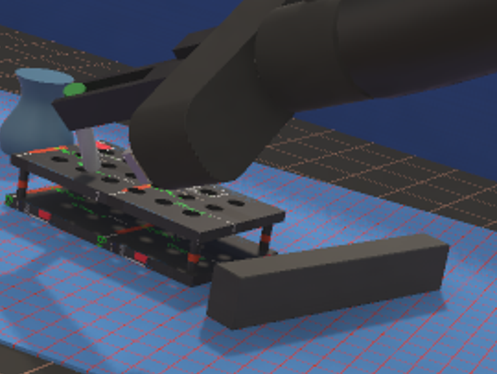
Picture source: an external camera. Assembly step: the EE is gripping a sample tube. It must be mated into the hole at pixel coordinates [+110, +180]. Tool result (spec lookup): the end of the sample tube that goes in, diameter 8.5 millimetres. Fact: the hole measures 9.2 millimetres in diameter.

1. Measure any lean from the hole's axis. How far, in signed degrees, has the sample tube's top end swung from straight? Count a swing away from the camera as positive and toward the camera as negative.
-25.3°

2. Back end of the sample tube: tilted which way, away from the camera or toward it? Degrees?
Toward the camera, 25.3°

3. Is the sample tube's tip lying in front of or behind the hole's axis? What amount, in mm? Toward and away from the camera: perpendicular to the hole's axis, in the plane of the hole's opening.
Unclear from this view: somewhere between 1.0 mm behind and 14.0 mm behind. A closer look or another angle would help.

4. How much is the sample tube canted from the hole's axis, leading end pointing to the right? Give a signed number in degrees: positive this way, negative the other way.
15.9

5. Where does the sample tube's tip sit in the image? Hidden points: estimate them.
[92, 167]

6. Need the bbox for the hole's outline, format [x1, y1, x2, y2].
[101, 177, 119, 183]

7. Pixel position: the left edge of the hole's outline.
[101, 178]

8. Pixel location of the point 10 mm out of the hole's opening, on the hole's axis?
[113, 161]

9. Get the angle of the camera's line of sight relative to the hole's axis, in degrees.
73.0 deg

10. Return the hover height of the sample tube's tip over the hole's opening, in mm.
3.5 mm

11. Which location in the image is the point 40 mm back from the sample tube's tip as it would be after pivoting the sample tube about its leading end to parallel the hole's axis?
[103, 89]

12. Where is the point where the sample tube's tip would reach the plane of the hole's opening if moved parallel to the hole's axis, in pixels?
[91, 174]
